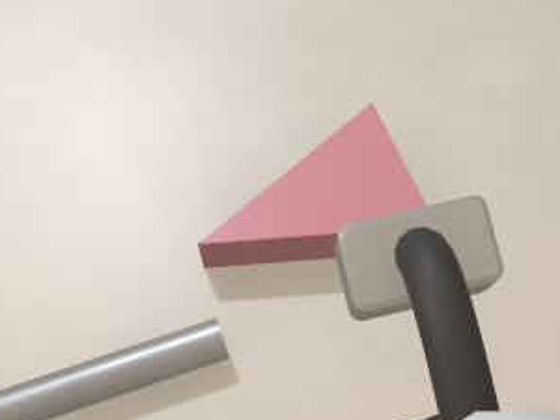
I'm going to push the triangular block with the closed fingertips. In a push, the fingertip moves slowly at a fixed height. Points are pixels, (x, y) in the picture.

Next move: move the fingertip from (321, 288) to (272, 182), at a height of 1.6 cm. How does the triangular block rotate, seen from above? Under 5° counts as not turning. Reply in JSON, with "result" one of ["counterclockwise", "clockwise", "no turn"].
{"result": "clockwise"}
